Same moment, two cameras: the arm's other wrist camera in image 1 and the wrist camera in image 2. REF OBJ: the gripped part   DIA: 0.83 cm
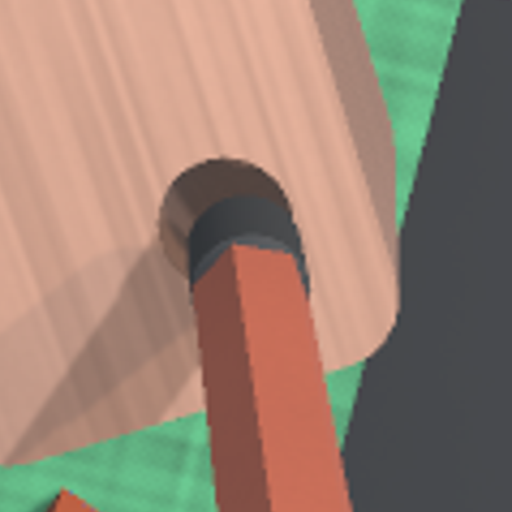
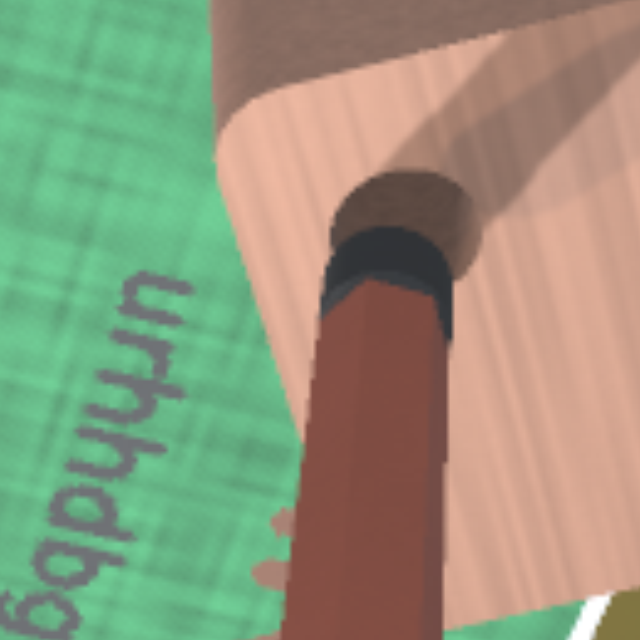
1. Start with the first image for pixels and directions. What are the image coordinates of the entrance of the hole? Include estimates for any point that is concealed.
(225, 226)
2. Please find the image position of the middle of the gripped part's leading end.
(243, 245)
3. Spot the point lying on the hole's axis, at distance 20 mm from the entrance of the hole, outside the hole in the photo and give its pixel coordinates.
(209, 294)
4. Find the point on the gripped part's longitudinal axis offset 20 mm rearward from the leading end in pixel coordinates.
(262, 363)
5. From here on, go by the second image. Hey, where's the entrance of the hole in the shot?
(406, 235)
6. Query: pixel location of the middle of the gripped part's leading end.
(388, 280)
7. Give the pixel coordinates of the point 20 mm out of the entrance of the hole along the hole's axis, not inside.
(430, 408)
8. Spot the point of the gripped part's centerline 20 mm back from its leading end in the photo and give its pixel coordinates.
(378, 414)
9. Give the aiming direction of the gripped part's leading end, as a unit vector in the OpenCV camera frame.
[0.10, -0.42, 0.90]
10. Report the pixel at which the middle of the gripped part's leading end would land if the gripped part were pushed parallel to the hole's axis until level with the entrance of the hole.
(382, 233)
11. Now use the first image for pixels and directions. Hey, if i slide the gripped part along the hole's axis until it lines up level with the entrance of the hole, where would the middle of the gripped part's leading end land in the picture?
(247, 227)
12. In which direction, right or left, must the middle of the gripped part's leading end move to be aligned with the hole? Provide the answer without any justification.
Left
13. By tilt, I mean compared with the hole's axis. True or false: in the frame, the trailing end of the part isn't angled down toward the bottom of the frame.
False
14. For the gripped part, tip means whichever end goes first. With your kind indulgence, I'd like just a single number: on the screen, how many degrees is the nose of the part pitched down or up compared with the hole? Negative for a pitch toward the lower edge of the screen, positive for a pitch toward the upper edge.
+9°
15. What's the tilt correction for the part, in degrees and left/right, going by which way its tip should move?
6° right
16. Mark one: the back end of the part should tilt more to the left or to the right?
left
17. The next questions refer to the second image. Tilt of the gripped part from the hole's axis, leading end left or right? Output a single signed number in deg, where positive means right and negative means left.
4
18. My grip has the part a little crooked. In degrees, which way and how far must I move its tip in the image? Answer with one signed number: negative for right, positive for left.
4°
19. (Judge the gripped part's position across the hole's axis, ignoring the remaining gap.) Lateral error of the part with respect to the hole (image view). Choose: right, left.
Left
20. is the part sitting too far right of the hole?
no
